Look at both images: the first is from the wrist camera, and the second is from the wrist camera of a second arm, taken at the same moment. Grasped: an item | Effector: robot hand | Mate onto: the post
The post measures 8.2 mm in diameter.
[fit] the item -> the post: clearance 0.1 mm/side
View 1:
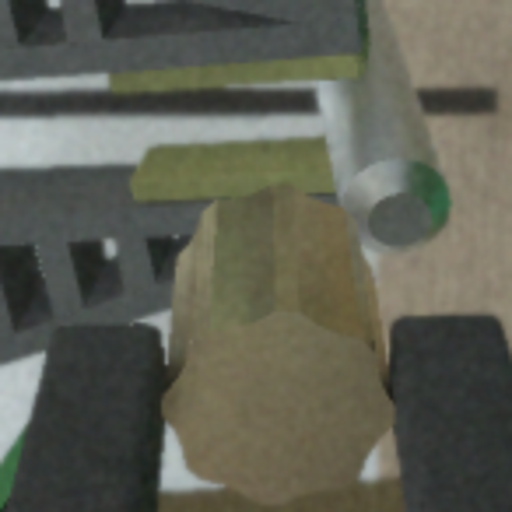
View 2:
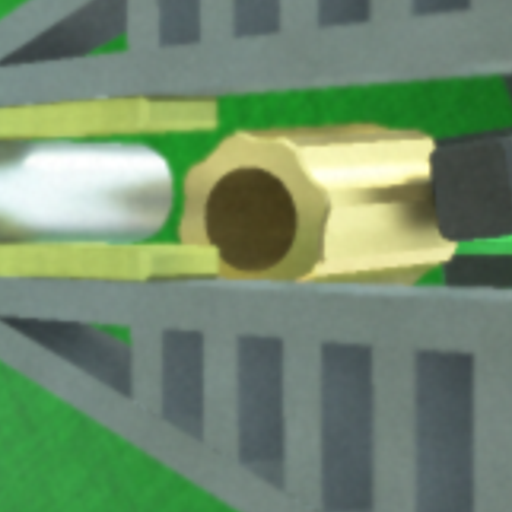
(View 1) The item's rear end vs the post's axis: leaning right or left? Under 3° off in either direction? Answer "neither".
neither
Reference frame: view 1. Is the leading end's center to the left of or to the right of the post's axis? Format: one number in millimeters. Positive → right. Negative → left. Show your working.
Leading end at [274, 269], post at [399, 220]
Gap along the axis ≈ 0.6 mm
Pushed straight on, it lands at [274, 265]
Its miss has a component of 131.3 px left
Scale that way ≈ 13.76 px/mm
Offset = 131.3 / 13.76 = 9.5 mm
=> -9.5
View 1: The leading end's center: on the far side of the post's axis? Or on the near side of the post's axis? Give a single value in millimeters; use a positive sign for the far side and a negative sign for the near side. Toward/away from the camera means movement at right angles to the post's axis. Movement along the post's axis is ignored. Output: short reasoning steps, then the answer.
View 1: leading end at [274, 269], post at [399, 220]
View 2: leading end at [249, 219], post at [144, 193]
Let g be the gap along the axis, d the offset away from view 1's camera, and s the offset to the right in view 1
s ≈ -9.5 mm
In view 1 it looks 1.2 mm out along the axis: 0.54 g + 0.84 d + 0.08 s = 1.2
In view 2 it looks 1.9 mm across the axis (down is positive): 1.0 d = 1.9
Solving: g = 0.7 mm, d = 1.9 mm
=> 1.9
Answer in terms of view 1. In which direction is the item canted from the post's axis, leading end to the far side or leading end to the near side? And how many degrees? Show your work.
If it were straight, the item would be seen about 34° from end-on
It's seen about 31° from end-on
Its rear end leans 34 - 31 = 3° to the near side, so its leading end points to the far side
=> 3° to the far side
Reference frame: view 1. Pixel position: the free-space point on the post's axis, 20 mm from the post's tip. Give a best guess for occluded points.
[447, 401]
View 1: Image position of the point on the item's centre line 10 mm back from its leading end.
[276, 347]
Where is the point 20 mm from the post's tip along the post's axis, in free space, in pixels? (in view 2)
[293, 195]
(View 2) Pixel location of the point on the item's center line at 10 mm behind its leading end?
[330, 212]
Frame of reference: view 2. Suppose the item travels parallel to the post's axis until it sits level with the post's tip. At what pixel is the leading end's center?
[245, 219]
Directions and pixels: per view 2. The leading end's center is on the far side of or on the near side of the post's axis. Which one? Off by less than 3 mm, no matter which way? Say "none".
near side
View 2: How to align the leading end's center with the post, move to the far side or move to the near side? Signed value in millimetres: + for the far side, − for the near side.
9.5
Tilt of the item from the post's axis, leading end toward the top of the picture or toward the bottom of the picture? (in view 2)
down
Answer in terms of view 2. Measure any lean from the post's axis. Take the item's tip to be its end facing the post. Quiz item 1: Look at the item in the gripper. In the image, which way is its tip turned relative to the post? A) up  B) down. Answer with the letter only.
B
